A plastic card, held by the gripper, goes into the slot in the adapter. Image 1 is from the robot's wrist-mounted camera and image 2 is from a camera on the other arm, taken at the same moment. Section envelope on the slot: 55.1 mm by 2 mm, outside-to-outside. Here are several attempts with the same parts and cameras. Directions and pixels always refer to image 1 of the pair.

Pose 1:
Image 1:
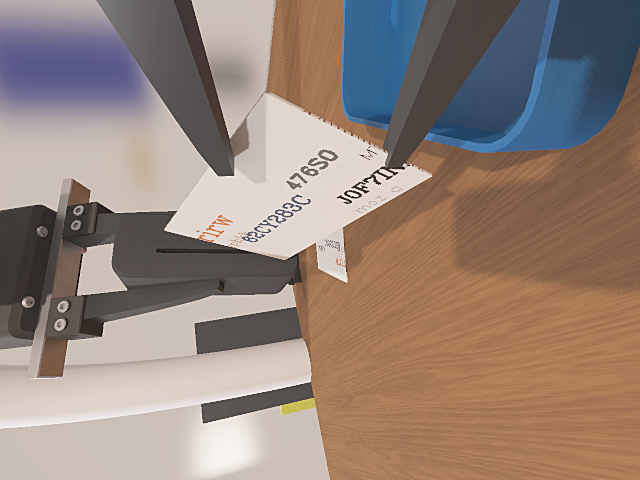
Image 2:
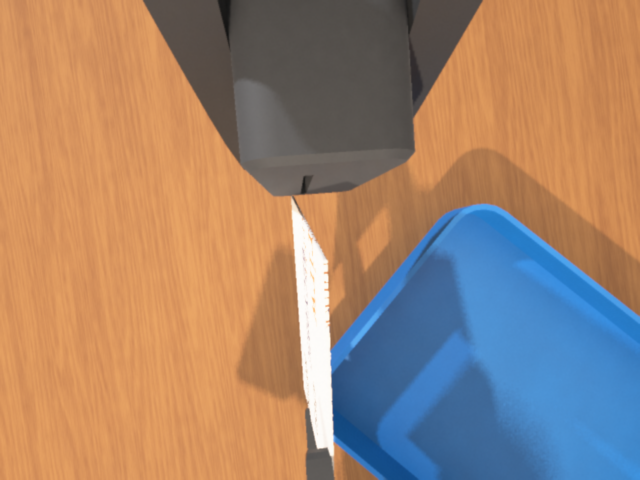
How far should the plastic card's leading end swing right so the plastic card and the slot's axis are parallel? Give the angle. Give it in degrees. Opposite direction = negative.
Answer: 18.5
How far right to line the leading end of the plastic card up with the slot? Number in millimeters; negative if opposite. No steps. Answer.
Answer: -2.5
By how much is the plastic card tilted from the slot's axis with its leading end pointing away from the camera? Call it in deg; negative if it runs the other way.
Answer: -1.7
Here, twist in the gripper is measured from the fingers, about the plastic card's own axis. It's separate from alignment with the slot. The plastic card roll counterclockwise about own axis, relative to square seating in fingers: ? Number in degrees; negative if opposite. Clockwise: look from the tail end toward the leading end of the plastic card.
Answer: -7.1
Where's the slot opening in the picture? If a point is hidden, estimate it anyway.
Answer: (222, 251)

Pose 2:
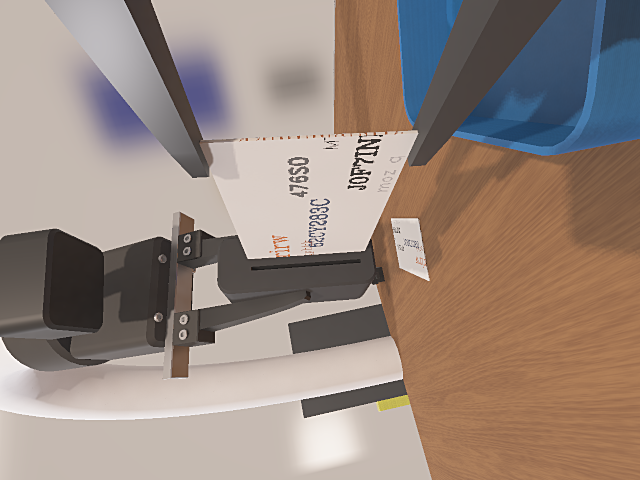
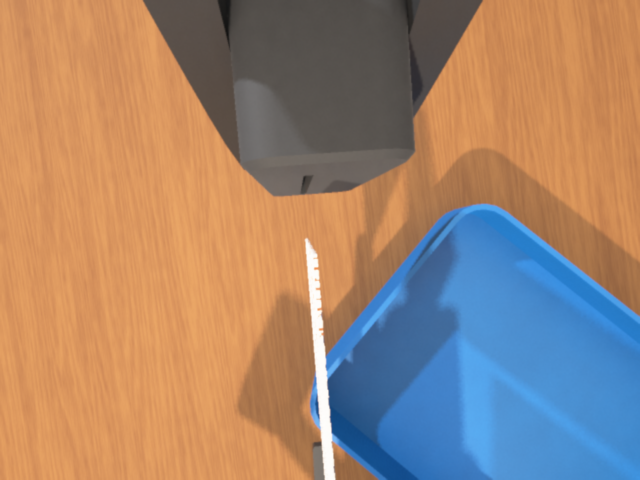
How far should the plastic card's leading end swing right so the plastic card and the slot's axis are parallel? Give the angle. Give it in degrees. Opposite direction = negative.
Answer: 0.0
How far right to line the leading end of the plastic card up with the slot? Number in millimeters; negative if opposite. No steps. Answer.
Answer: 0.0
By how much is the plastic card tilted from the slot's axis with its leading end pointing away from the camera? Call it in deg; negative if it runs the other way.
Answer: 0.0
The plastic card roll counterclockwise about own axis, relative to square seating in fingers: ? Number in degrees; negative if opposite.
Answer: 0.0
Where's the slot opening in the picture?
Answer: (306, 264)

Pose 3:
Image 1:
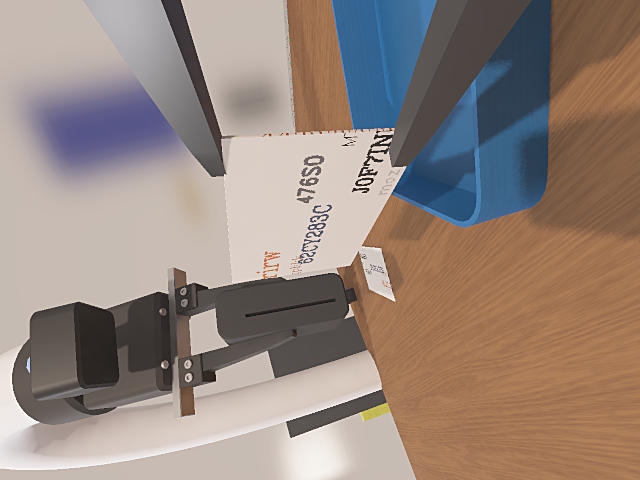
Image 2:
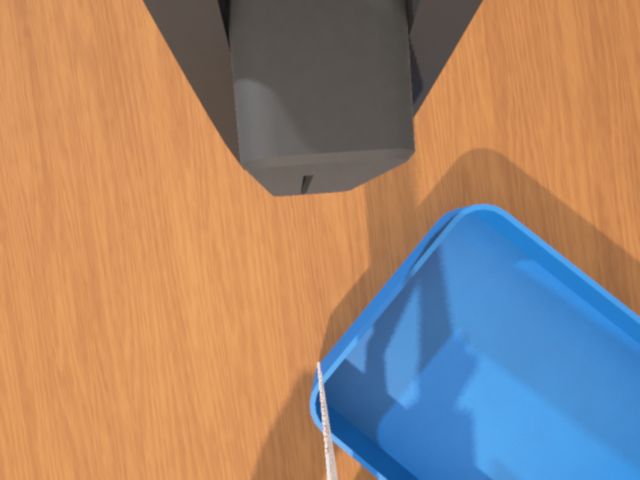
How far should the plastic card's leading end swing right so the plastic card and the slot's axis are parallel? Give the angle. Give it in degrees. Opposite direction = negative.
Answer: 5.0
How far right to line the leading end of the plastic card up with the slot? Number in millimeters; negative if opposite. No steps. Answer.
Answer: 0.0
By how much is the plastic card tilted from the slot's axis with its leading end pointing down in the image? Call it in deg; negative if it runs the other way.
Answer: 5.2
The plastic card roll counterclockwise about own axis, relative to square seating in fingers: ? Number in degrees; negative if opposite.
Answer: 8.2
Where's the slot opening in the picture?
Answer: (291, 307)

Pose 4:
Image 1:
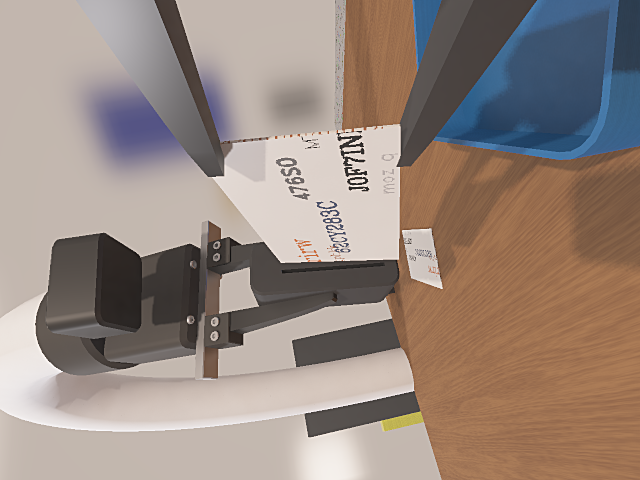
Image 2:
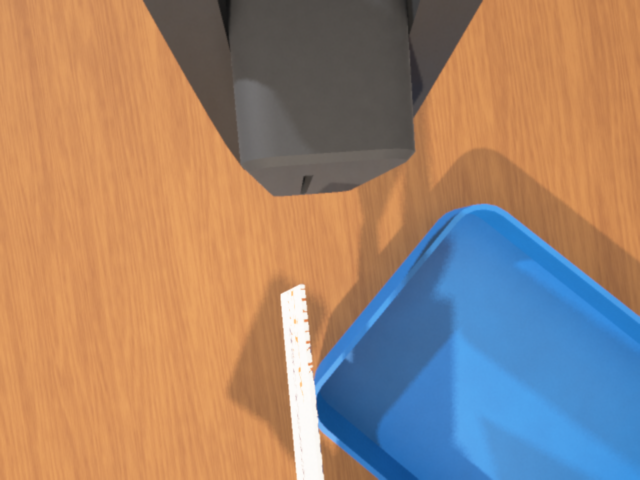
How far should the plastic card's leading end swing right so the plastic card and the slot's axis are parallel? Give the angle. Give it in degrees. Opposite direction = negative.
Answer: -12.7
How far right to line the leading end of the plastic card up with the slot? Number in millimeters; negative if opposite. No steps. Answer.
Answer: -1.4
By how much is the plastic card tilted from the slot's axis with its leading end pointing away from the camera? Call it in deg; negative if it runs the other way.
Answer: 3.2
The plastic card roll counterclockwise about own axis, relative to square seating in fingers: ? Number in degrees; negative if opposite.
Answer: -7.7
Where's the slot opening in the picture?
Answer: (333, 267)
